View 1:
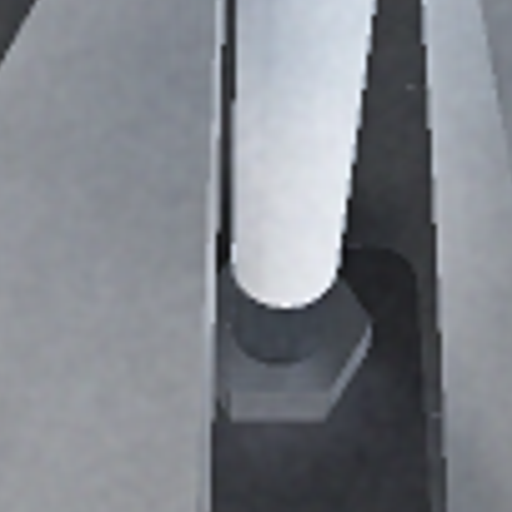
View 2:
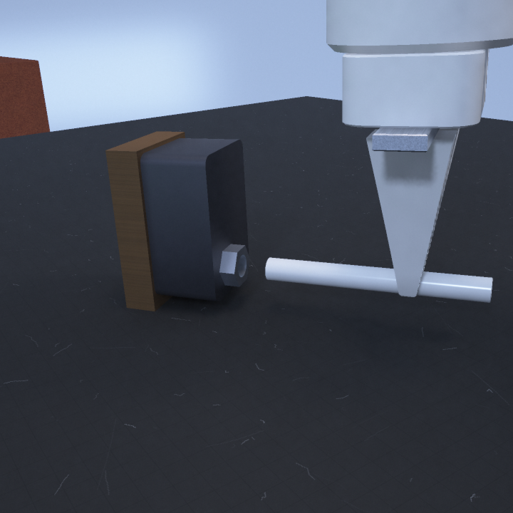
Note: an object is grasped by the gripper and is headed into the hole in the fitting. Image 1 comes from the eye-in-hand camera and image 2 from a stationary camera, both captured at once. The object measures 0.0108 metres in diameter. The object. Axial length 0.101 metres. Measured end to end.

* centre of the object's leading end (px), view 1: (284, 261)
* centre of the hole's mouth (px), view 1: (279, 321)
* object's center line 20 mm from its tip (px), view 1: (293, 156)
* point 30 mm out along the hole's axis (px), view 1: (290, 179)
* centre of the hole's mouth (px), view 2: (242, 265)
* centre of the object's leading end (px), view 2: (269, 268)
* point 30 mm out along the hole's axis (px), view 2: (301, 271)
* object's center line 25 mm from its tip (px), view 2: (319, 273)
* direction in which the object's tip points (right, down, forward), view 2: [-0.93, -0.08, 0.35]
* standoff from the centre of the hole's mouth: 13.9 mm
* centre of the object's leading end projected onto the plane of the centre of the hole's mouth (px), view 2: (242, 266)
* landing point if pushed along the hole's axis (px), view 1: (279, 321)

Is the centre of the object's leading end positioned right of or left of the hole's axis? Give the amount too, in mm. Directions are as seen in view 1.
0.0 mm
